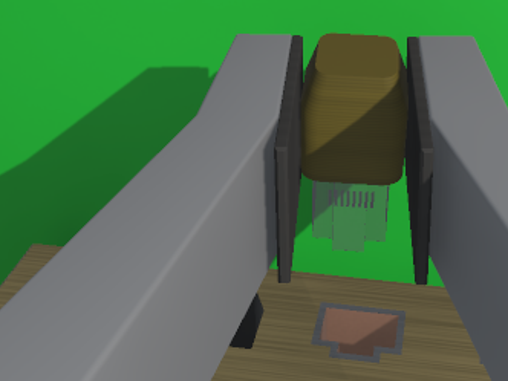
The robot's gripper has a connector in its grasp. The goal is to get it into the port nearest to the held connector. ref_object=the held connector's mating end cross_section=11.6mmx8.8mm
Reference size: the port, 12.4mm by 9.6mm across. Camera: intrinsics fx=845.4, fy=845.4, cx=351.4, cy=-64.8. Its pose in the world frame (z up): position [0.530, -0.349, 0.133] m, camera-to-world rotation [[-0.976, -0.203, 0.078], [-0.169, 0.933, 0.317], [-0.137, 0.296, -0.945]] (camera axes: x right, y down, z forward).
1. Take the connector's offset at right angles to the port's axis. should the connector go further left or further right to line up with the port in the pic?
further right

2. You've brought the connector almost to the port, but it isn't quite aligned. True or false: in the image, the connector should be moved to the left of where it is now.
False

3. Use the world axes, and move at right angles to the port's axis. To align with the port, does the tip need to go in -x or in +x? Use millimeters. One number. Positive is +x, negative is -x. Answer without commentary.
-2

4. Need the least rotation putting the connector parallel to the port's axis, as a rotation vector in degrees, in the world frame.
[10, 2, 3]

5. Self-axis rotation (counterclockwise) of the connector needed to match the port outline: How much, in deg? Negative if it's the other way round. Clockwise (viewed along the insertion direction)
-5

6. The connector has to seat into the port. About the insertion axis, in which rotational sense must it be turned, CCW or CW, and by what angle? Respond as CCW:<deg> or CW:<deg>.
CW:5

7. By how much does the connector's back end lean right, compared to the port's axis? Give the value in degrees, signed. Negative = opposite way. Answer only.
+1

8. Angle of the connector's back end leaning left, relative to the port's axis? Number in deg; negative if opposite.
-1

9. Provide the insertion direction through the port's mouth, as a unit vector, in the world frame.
[-0.16, 0.99, 0.00]

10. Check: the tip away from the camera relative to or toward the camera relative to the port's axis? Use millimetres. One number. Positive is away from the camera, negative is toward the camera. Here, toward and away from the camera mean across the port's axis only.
+2

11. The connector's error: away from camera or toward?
Away from the camera.

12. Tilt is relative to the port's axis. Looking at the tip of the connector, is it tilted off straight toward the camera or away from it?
Away

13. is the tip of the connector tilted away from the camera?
yes

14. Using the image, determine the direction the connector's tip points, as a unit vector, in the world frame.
[-0.11, 0.98, -0.18]

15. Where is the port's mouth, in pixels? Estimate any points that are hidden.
(359, 327)

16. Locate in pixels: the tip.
(349, 224)

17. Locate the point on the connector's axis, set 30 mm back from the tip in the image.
(356, 75)

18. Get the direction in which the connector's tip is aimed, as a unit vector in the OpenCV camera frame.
[-0.03, 0.88, 0.48]

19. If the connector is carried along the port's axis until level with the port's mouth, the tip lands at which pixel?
(348, 319)

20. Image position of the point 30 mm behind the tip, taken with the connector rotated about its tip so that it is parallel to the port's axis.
(351, 54)
